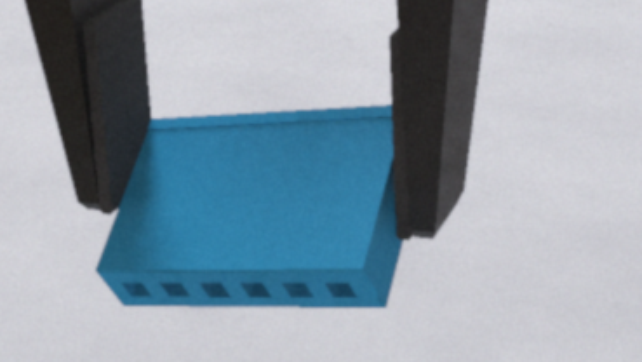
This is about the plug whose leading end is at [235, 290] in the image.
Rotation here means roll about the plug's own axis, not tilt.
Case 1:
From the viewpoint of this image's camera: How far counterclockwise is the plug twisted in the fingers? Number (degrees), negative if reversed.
10

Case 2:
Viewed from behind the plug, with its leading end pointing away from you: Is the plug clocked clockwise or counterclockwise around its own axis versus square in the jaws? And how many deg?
10 deg clockwise

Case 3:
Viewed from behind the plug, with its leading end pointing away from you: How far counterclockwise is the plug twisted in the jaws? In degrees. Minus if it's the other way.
-10

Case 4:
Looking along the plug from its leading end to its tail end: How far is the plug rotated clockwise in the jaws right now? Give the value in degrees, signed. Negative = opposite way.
-10
